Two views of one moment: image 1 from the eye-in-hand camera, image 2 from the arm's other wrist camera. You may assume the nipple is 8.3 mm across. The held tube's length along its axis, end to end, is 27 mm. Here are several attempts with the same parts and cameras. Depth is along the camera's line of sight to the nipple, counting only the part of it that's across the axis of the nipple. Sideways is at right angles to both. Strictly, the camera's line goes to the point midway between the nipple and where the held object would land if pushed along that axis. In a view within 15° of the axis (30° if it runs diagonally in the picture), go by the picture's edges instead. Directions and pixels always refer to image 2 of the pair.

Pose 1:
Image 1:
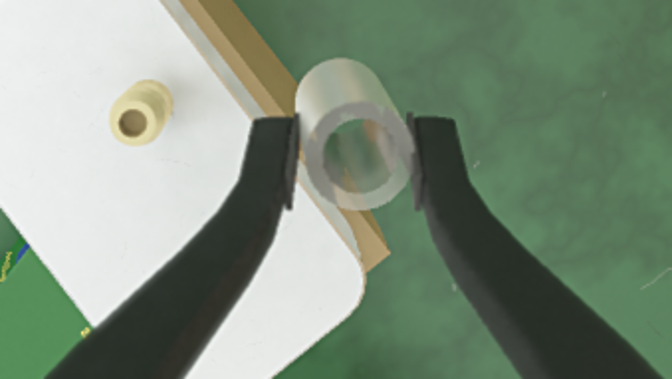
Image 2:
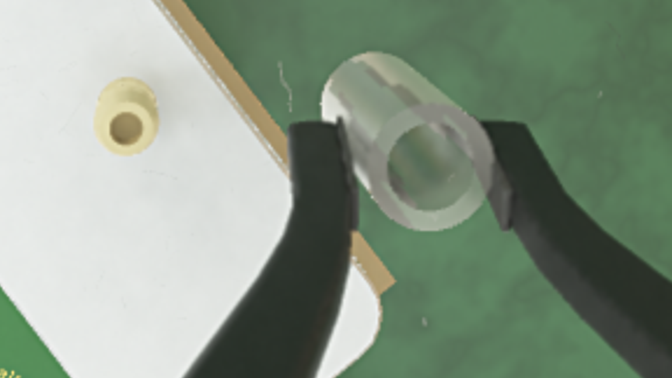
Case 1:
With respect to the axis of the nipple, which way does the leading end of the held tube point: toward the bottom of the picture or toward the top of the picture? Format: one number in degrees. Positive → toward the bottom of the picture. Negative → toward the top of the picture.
-5
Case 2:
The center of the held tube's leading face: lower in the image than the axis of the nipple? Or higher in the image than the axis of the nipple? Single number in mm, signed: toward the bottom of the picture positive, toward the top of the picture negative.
-3
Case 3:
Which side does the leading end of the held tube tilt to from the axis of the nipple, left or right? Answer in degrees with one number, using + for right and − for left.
-1

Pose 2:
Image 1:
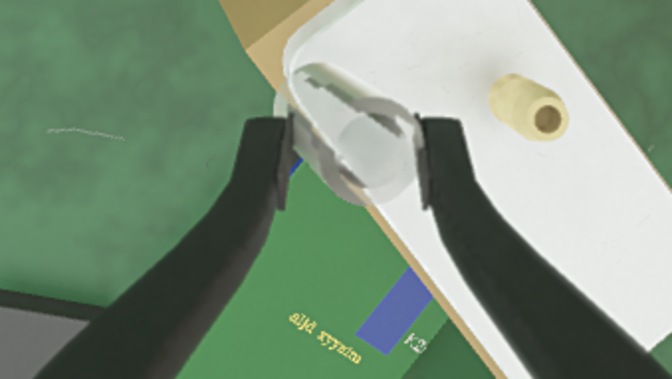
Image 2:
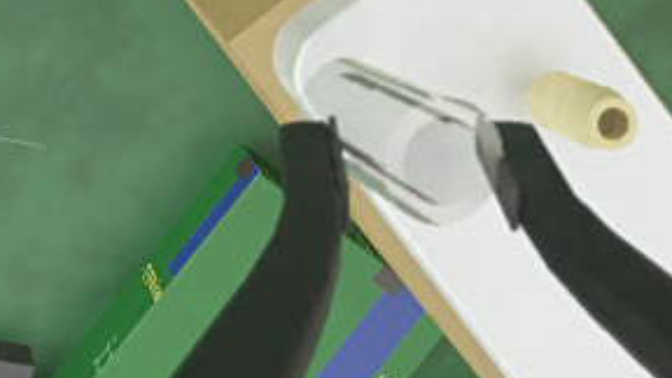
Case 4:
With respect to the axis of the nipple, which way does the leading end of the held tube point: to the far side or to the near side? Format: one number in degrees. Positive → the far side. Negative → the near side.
-9
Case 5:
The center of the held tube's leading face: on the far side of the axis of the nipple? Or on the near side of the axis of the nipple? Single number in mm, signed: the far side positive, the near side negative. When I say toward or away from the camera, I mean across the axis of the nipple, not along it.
-30

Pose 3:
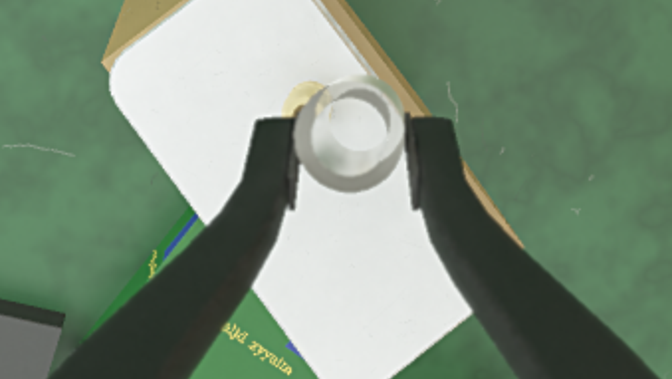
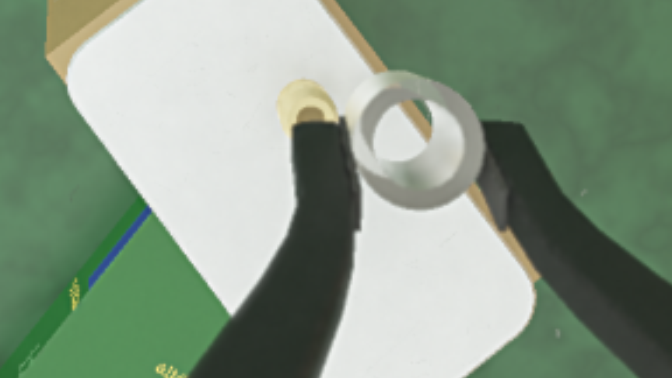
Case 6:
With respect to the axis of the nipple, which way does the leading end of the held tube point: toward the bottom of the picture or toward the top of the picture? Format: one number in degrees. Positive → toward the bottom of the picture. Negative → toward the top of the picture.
3
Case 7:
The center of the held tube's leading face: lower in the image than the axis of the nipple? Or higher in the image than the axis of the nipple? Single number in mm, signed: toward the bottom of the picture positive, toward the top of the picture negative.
-2
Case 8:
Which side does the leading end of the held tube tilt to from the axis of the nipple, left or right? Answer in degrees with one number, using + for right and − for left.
3
